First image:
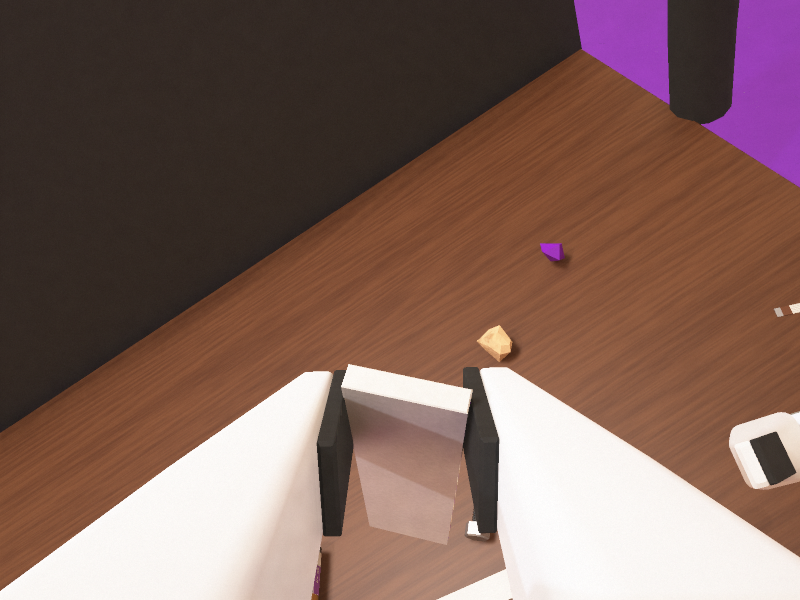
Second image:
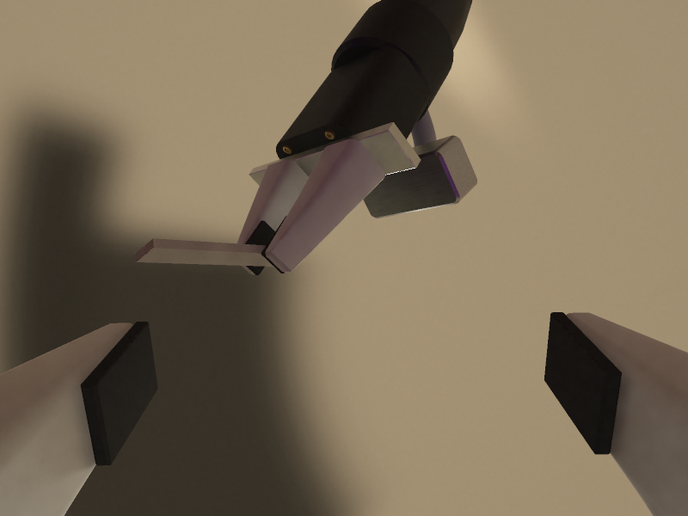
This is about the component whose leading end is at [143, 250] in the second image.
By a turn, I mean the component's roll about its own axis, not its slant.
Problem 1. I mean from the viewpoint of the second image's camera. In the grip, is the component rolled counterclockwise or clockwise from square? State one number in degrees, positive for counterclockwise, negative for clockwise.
+15
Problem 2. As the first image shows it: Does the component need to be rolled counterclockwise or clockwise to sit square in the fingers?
Counterclockwise
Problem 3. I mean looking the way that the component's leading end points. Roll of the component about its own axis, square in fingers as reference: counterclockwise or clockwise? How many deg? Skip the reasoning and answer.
15° clockwise
